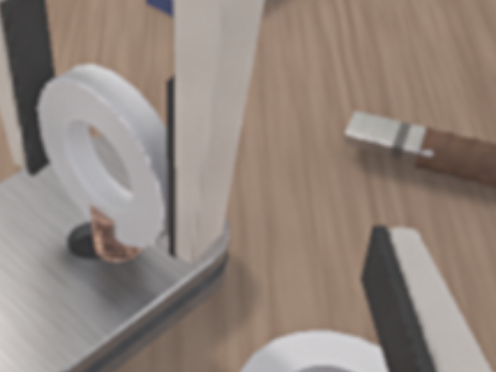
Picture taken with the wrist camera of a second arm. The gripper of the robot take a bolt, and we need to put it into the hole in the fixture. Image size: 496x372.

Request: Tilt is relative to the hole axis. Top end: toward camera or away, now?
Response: away
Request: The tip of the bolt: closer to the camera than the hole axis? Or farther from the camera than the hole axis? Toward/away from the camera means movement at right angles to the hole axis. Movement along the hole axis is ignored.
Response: closer
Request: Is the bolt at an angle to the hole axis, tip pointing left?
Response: no
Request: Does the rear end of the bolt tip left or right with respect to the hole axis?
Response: left
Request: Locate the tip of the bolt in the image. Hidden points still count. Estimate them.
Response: (119, 245)
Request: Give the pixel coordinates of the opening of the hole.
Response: (92, 240)
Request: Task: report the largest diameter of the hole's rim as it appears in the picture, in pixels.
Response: 53
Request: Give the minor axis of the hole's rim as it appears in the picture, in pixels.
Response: 39
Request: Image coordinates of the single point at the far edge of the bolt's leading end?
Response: (117, 229)
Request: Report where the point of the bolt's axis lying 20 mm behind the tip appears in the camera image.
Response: (110, 168)
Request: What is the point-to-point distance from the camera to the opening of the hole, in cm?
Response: 18.5 cm
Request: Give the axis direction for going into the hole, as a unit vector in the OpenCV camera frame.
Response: [0.04, 0.67, 0.74]
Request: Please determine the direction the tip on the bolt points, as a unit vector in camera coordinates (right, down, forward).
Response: [0.07, 0.70, 0.71]
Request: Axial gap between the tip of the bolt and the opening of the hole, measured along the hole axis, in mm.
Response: 2.9 mm
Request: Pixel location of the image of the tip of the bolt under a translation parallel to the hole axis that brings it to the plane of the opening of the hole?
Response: (120, 255)
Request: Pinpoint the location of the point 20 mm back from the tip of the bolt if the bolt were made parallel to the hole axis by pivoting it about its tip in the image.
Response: (114, 171)
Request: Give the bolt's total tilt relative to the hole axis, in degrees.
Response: 3.5
